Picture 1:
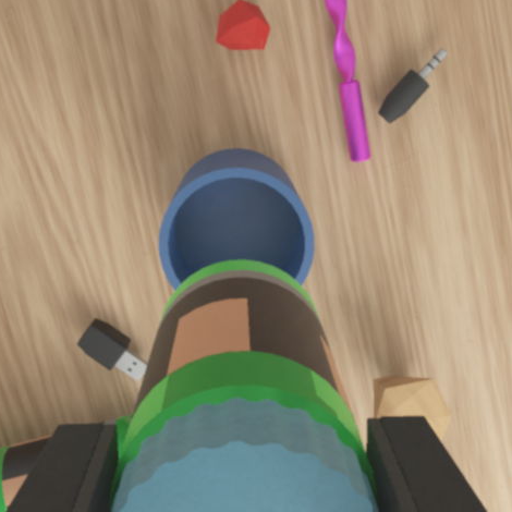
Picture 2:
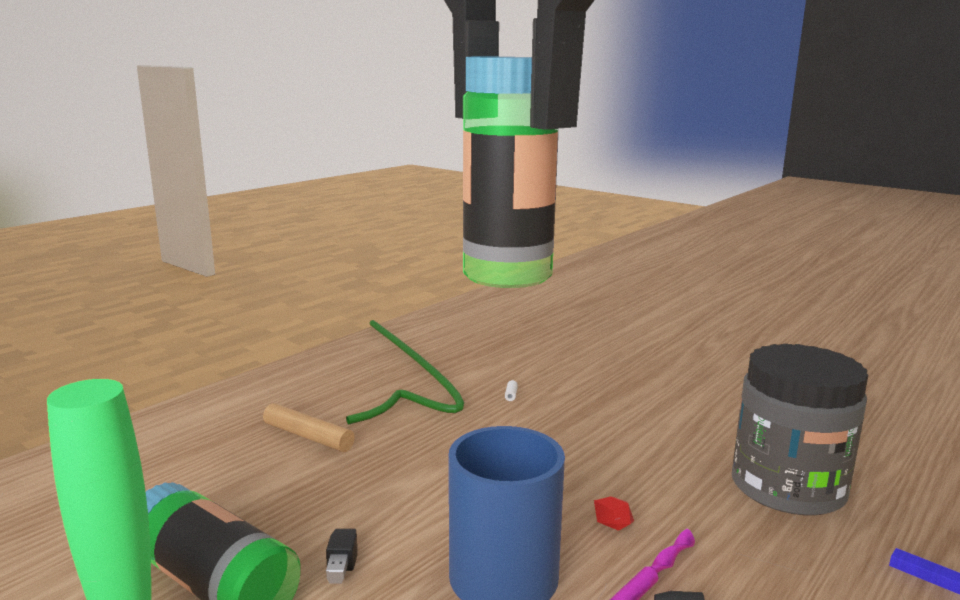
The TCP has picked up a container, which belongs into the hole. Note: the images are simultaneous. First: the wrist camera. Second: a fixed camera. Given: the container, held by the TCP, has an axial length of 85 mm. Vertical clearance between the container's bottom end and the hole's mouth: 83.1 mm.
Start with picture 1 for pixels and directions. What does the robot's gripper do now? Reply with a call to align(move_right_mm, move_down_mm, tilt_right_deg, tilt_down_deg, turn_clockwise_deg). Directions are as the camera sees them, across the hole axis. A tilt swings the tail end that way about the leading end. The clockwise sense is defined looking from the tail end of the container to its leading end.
align(-0.7, -2.2, 0, 0, 0)
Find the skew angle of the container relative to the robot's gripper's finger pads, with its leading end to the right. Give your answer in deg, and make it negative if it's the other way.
-0.1
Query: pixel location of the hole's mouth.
[236, 245]
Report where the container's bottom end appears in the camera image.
[240, 336]
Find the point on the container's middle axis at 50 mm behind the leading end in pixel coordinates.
[242, 438]
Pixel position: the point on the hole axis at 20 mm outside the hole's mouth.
[236, 260]
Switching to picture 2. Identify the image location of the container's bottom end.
[507, 276]
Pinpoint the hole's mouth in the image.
[506, 453]
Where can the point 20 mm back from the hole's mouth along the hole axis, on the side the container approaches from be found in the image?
[507, 413]
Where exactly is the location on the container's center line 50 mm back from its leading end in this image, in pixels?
[510, 152]
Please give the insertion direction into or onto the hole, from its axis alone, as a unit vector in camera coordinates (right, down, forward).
[-0.01, 0.95, 0.32]
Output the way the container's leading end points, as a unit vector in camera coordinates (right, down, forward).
[-0.01, 0.95, 0.32]
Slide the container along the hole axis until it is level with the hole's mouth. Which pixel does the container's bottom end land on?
[503, 455]
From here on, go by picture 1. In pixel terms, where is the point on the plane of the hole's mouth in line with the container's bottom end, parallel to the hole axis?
[238, 252]
